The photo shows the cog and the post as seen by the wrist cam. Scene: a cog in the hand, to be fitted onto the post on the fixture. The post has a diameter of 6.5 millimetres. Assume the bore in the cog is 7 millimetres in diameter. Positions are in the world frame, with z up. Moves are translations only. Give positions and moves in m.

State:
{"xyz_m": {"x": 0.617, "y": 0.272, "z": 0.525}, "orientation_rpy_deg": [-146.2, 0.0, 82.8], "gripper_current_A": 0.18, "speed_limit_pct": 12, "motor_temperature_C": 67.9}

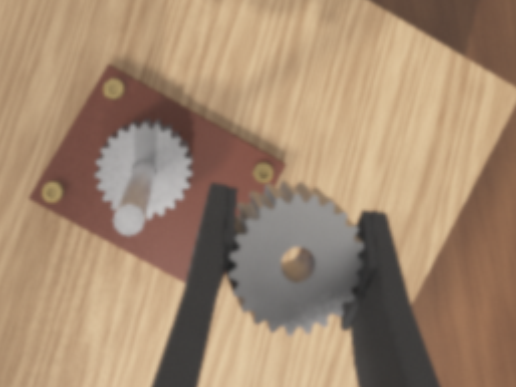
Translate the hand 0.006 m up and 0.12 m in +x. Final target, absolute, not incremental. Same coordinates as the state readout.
{"x": 0.737, "y": 0.272, "z": 0.531}
